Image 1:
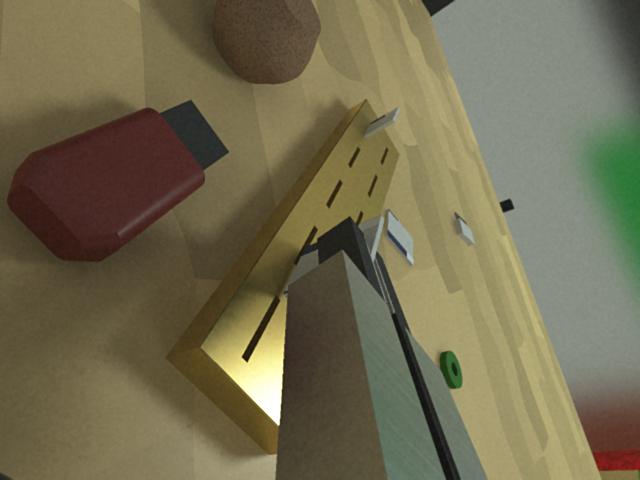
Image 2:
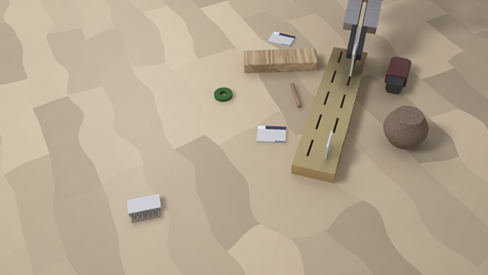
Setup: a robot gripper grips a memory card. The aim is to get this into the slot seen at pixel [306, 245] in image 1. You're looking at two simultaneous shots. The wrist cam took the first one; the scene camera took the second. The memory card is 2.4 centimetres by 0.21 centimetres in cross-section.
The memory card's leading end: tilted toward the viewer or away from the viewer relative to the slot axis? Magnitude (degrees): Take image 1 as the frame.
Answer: Away, 1°

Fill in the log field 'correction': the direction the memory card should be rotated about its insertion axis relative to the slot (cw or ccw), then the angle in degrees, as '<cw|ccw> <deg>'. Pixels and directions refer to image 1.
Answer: cw 3

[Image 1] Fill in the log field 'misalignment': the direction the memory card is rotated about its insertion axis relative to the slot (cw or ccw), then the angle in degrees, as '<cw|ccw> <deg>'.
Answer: ccw 3

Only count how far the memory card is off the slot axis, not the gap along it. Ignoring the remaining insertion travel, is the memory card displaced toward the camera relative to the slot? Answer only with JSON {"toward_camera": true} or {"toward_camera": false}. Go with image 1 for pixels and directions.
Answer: {"toward_camera": true}

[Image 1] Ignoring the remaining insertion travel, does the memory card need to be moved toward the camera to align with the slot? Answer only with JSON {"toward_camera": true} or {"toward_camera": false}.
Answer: {"toward_camera": false}

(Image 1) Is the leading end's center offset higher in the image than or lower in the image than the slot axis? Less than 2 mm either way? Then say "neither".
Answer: Lower

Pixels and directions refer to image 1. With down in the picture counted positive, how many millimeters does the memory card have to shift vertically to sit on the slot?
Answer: -7.1 mm
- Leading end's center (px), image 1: (296, 271)
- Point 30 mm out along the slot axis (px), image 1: (375, 215)
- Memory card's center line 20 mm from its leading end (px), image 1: (344, 252)
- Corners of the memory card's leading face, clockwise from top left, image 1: (305, 247), (308, 251), (286, 299), (282, 294)
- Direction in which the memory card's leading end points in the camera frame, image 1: [-0.77, 0.33, 0.54]
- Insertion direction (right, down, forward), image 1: [-0.78, 0.34, 0.53]
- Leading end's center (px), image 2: (351, 70)
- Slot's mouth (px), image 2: (349, 79)
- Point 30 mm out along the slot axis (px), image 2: (352, 59)
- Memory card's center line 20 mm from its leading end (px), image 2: (353, 56)
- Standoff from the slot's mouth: 1.6 mm
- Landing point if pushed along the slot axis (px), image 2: (351, 71)
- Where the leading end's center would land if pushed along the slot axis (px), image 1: (293, 272)

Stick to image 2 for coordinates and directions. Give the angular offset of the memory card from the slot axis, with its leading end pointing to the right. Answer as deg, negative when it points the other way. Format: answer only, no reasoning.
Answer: 0

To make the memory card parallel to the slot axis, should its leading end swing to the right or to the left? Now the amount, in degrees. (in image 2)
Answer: 0°

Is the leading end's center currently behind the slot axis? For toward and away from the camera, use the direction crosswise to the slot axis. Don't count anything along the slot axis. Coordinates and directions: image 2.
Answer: Yes

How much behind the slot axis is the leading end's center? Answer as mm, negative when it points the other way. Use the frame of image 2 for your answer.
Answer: +15.7
